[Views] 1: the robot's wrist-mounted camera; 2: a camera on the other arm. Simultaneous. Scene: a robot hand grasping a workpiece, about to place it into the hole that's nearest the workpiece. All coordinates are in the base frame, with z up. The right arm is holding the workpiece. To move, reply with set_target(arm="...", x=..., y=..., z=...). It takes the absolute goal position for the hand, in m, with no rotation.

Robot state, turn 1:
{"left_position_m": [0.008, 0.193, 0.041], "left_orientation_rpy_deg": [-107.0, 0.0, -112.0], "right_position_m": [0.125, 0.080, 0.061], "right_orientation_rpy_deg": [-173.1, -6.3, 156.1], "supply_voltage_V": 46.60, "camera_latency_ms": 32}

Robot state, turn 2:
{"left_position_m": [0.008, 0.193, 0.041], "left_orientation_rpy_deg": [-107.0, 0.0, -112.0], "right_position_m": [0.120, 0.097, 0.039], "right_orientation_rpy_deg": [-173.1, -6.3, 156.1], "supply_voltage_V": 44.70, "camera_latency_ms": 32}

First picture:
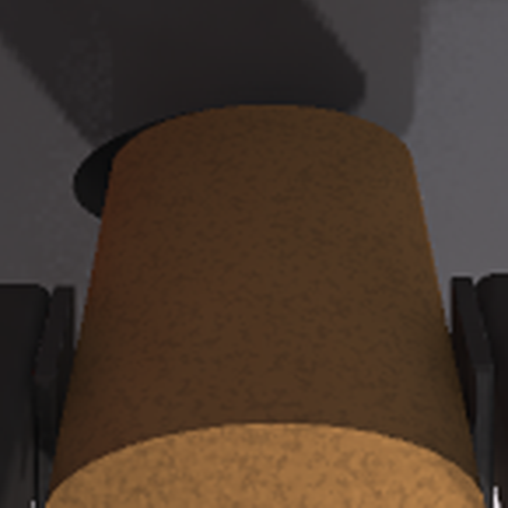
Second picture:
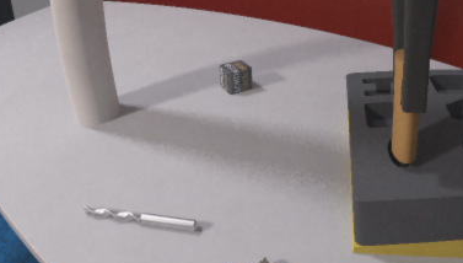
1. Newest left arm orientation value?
[-107.0, 0.0, -112.0]
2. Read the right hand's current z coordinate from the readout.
0.039
